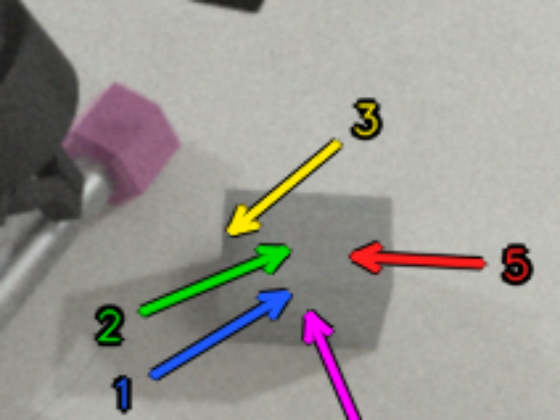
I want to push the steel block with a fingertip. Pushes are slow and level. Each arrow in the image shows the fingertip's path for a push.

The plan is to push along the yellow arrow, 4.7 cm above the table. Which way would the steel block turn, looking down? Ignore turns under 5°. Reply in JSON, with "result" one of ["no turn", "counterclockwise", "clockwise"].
{"result": "counterclockwise"}
